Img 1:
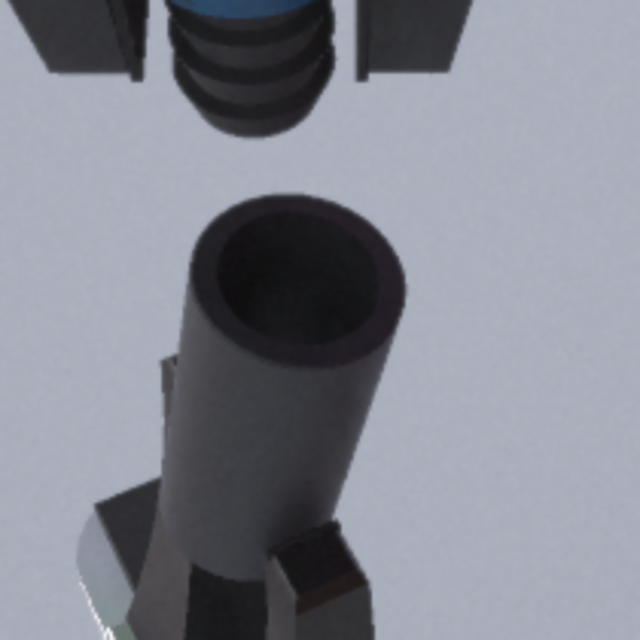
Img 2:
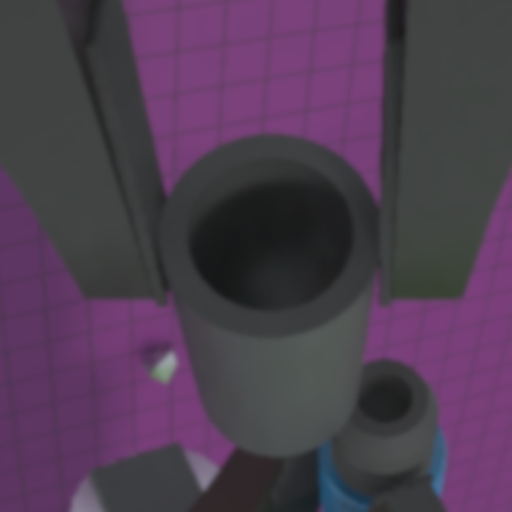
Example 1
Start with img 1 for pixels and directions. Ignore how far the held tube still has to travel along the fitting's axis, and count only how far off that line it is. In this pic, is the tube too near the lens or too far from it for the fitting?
Too near
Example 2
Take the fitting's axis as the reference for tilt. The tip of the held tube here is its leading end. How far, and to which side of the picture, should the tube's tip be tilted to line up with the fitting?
9° to the left
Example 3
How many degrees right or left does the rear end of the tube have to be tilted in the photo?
9° right.
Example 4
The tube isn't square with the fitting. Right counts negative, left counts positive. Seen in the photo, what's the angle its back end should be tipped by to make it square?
-9°
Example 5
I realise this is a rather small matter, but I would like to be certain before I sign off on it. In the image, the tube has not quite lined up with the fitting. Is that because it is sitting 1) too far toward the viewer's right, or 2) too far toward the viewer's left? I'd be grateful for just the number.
1
